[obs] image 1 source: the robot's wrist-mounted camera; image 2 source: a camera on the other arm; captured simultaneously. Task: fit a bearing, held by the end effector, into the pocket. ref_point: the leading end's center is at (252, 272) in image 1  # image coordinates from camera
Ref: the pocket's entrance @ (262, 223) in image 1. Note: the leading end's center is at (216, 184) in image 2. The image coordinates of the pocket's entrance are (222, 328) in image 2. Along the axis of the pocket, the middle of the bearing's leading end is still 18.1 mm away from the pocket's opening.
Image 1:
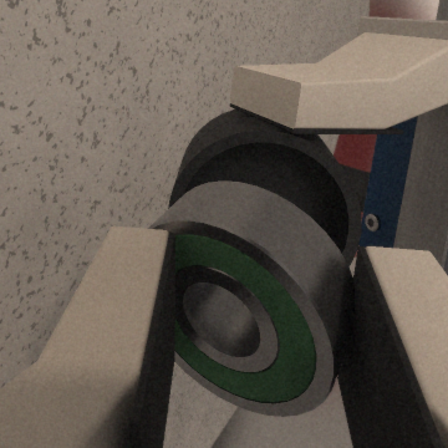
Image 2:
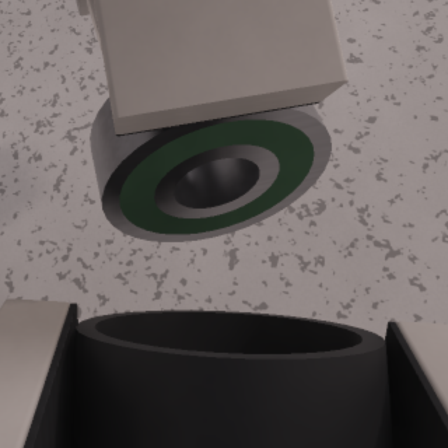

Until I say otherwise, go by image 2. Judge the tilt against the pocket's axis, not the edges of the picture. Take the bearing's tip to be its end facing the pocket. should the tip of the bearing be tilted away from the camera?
yes

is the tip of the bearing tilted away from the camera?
no

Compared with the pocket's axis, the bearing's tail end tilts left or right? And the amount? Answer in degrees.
Left, 16 degrees

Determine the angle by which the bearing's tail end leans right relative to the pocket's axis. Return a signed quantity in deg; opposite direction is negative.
-16

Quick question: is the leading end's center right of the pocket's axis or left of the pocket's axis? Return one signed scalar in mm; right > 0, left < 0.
-0.5

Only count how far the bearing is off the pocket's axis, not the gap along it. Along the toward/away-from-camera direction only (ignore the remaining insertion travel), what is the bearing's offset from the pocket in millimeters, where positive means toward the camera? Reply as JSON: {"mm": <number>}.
{"mm": -2.6}

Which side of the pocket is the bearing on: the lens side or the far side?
the far side
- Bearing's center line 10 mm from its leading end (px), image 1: (221, 317)
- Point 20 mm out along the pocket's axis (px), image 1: (270, 280)
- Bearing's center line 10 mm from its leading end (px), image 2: (196, 128)
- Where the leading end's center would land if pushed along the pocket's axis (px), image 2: (219, 325)
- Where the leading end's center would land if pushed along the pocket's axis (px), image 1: (248, 222)
